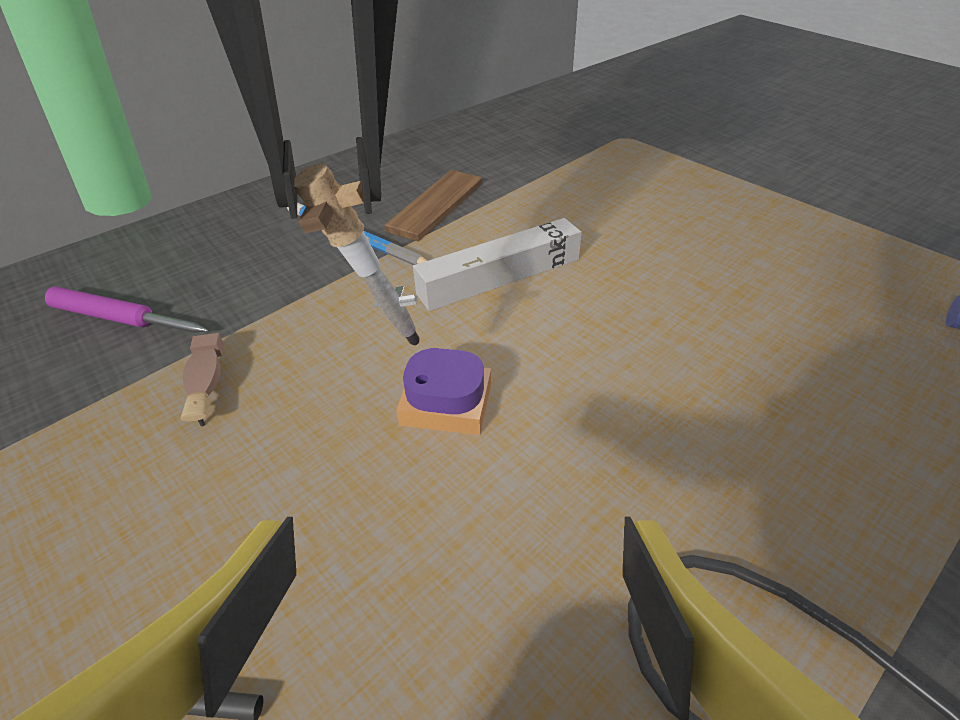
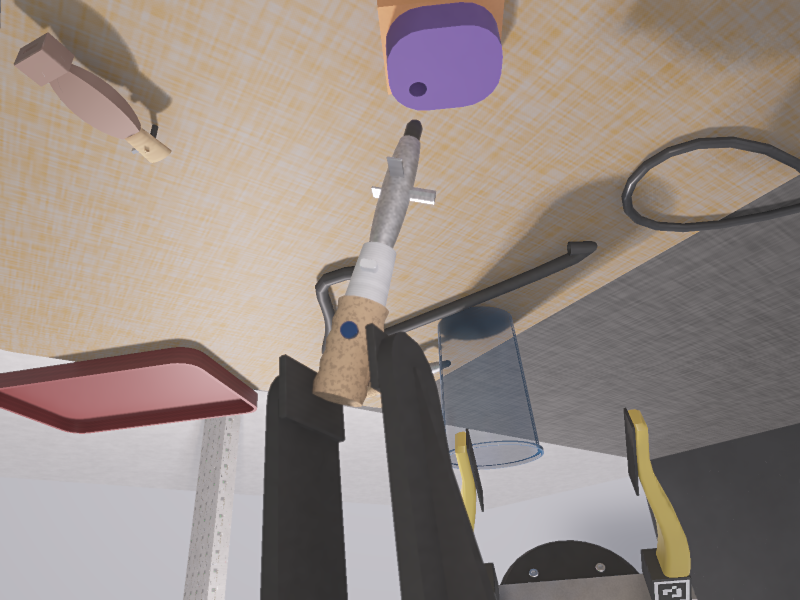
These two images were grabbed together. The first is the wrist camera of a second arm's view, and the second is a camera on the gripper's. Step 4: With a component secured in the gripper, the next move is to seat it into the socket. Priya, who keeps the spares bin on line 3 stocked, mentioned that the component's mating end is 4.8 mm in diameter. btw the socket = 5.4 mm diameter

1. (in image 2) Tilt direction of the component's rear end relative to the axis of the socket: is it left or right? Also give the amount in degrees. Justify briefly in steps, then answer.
Tip at (415, 123)
50 mm back along its center line: (370, 282)
If it were straight, that would be at (429, 273)
The difference has a component of 61.4 px left
At about 4.09 px/mm, that's 61.4 / 4.09 = 15.0 mm
Its rear end leans asin(15.0 / 50) = 17° that way, so its tip points right
Final answer: Left, 17°
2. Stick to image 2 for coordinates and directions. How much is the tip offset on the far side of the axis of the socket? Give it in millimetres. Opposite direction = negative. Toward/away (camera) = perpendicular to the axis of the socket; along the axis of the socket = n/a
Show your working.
Image 2: tip at (415, 123), socket at (417, 89)
Image 1: tip at (415, 342), socket at (421, 379)
Let g be the gap along the axis, d the offset away from image 2's camera, and s the offset to the right in image 2
s ≈ -1.6 mm
In image 2 it looks 8.7 mm out along the axis: 0.65 g + 0.76 d + 0.01 s = 8.7
In image 1 it looks 15.0 mm out along the axis: 0.7 g - 0.68 d - 0.22 s = 15.0
Solving: g = 17.5 mm, d = -3.5 mm
Final answer: -3.5
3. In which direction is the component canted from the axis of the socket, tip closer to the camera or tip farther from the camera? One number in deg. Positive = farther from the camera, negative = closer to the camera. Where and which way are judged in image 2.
-7
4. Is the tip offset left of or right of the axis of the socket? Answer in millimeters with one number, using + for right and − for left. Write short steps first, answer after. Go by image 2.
Tip at (415, 123), socket at (417, 89)
Gap along the axis ≈ 17.6 mm
Pushed straight in, it lands at (411, 80)
Its miss has a component of 5.2 px left
Scale that way ≈ 3.35 px/mm
Offset = 5.2 / 3.35 = 1.6 mm
Final answer: -1.6
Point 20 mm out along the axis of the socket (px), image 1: (417, 344)
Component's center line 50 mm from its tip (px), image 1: (356, 248)
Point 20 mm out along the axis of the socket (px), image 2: (422, 137)
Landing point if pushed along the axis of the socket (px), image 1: (419, 373)
